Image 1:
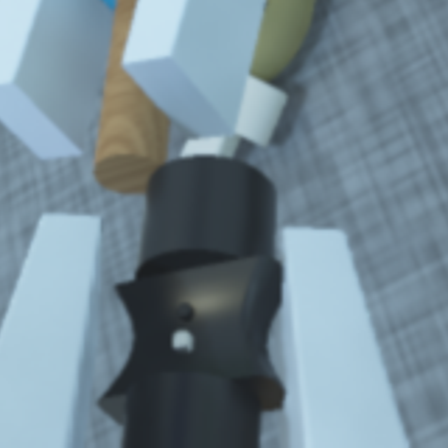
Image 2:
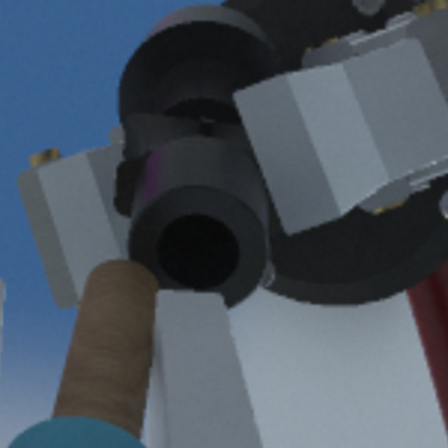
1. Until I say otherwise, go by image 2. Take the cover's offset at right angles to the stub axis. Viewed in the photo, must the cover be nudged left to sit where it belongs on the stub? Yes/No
Yes
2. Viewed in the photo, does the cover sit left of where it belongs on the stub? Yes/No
No
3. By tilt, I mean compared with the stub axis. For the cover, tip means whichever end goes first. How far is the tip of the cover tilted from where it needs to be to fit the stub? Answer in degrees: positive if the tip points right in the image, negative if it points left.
+2°
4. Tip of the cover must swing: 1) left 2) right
1
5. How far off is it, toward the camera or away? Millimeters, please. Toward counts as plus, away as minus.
+5.9 mm
